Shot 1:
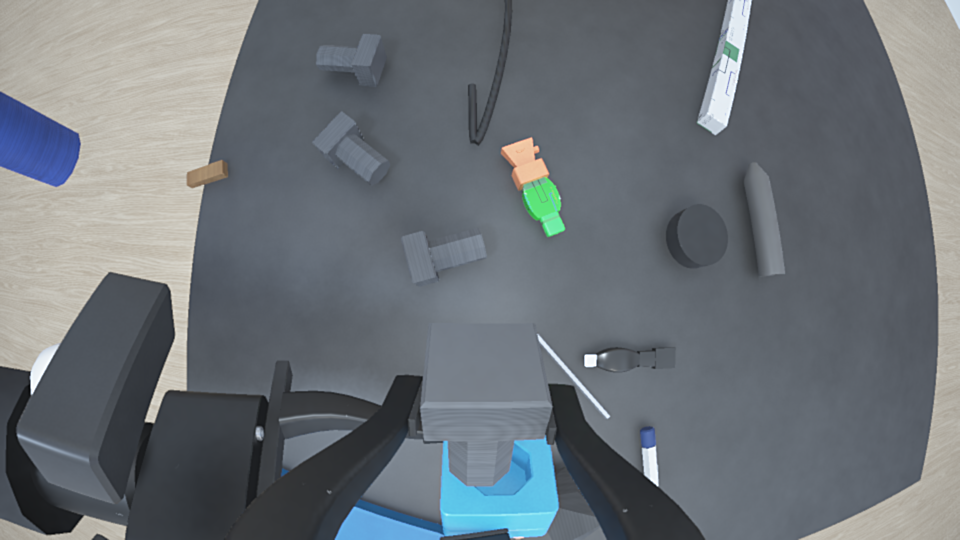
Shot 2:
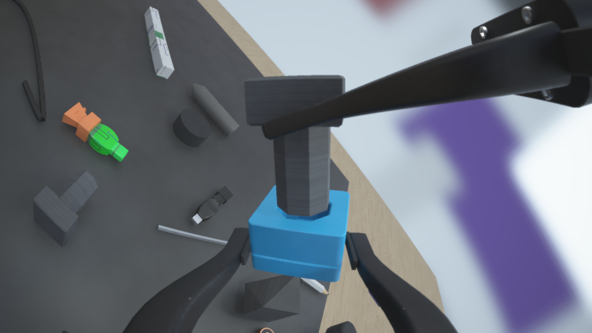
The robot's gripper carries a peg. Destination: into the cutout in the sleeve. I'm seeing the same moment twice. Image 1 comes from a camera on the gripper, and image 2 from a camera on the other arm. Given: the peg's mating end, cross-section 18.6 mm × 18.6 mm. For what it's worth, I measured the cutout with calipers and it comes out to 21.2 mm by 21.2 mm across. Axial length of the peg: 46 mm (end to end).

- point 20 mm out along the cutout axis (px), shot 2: [305, 159]
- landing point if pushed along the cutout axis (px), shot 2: [303, 214]
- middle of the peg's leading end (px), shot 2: [303, 203]

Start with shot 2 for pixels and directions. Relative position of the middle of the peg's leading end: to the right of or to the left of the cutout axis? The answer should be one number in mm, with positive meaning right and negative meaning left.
0

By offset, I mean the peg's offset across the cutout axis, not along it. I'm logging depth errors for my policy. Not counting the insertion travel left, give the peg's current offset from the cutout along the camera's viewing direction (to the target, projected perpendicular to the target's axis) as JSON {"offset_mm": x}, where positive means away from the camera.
{"offset_mm": -7}

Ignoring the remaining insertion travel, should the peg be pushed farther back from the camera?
Yes.
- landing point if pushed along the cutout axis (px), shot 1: [478, 468]
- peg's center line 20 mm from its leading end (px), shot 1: [480, 425]
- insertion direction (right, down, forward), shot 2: [-0.01, 0.94, 0.33]
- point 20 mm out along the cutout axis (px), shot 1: [502, 433]
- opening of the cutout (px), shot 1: [498, 465]
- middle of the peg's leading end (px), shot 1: [478, 461]
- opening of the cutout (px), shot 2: [304, 205]
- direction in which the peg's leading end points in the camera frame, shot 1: [-0.03, 0.85, 0.53]
